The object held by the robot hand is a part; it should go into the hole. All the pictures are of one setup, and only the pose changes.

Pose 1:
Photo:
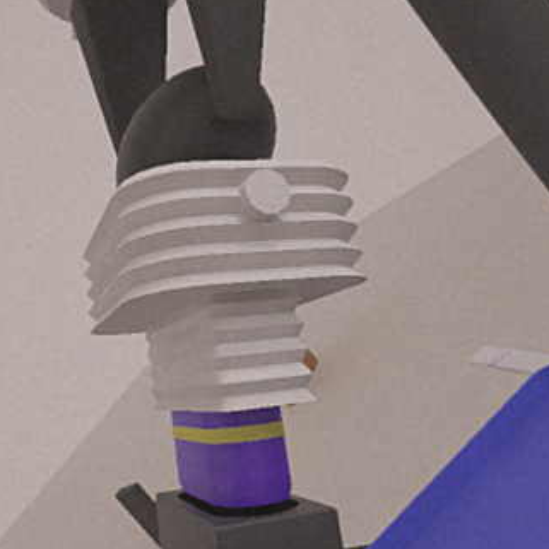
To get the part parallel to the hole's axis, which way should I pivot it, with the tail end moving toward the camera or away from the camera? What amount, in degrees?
0 deg

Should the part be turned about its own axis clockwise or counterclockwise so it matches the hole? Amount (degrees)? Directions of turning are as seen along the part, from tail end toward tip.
0 deg

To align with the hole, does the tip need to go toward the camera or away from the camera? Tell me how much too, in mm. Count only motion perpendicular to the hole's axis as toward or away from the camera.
0.0 mm

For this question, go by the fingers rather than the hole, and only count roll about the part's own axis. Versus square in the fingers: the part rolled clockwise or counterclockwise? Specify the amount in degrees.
0 deg

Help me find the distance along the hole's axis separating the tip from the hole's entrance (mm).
1.2 mm

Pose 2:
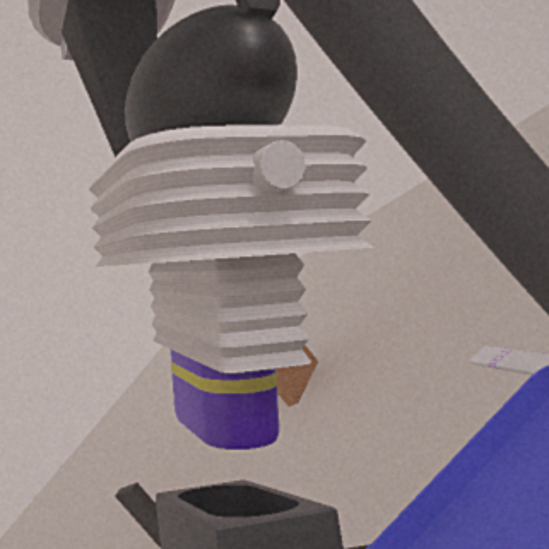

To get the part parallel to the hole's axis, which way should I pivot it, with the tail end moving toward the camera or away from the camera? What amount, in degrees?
Away, 12 deg

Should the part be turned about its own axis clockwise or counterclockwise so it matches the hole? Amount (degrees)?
Counterclockwise, 1 deg

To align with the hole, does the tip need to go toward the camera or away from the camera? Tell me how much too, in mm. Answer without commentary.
Toward, 6.7 mm

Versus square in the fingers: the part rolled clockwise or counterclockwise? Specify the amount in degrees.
Clockwise, 6 deg

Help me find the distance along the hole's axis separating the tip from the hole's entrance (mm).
11.8 mm
